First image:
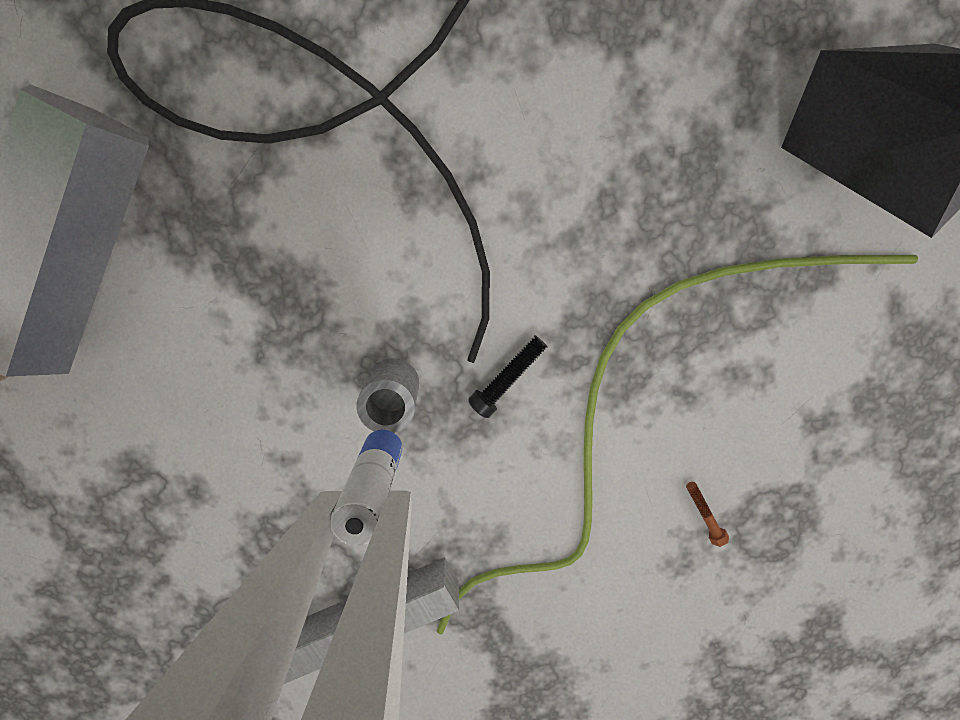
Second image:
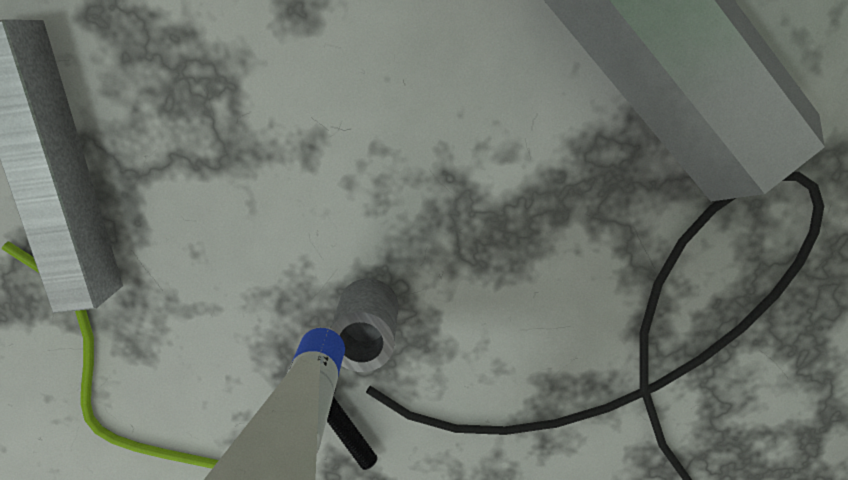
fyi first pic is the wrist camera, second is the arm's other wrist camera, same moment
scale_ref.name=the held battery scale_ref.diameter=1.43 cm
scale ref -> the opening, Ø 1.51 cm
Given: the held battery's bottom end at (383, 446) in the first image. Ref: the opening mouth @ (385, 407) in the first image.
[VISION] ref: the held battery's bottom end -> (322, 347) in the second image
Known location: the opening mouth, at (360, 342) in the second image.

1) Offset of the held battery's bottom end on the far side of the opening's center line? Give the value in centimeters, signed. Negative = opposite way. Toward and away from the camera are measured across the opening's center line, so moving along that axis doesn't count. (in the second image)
-0.05

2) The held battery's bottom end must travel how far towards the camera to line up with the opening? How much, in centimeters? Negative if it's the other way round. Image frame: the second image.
-0.05

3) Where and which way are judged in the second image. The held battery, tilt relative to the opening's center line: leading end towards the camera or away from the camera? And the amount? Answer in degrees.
2° away

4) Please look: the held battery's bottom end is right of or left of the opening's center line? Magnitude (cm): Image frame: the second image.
1.16 cm left

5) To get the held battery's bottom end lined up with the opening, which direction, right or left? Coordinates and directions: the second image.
right
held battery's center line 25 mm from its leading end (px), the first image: (371, 480)
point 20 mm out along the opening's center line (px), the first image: (378, 428)
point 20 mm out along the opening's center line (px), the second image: (354, 373)
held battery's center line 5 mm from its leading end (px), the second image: (319, 355)
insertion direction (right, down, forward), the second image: [0.01, -0.32, 0.95]
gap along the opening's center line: 1.05 cm
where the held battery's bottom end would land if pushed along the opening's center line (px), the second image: (327, 332)
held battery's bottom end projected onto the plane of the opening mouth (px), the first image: (386, 434)

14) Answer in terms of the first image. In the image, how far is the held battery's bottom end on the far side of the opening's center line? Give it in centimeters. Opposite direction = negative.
1.10

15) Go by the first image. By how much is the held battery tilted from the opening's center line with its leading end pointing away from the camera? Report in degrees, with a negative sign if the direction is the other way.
-1
